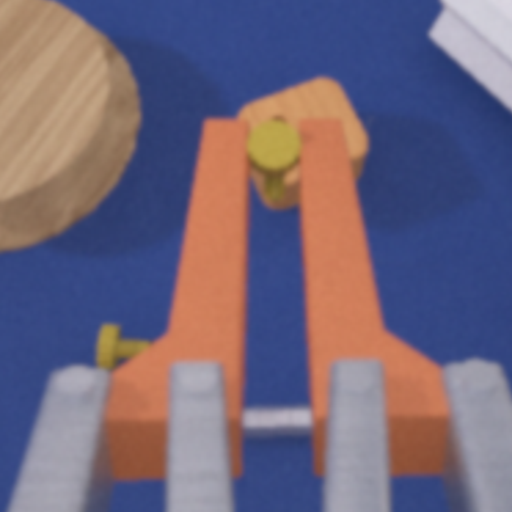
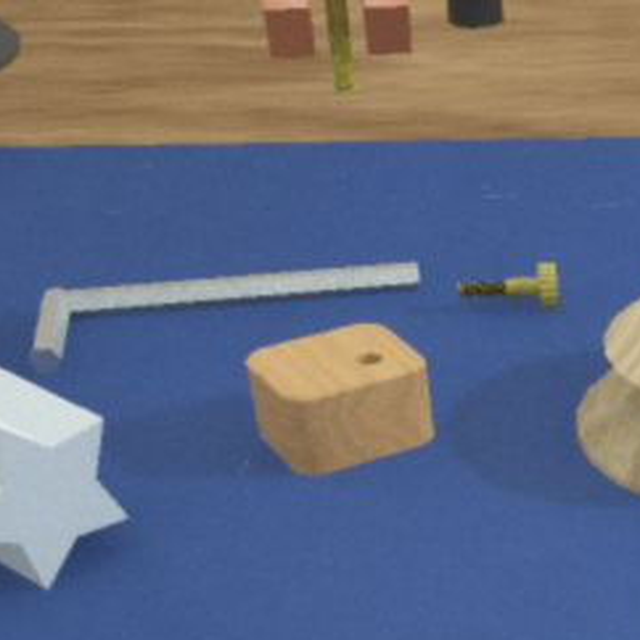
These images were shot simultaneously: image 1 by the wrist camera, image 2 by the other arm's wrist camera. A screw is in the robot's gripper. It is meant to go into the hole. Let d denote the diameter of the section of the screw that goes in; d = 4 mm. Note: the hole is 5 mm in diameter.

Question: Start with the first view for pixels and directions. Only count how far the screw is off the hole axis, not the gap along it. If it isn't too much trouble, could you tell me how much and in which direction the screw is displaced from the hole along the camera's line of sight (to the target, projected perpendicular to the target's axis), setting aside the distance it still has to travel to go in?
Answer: 33.9 mm toward the camera

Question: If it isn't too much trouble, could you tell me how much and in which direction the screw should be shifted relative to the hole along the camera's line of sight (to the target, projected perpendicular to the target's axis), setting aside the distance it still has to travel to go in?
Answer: 33.9 mm away from the camera
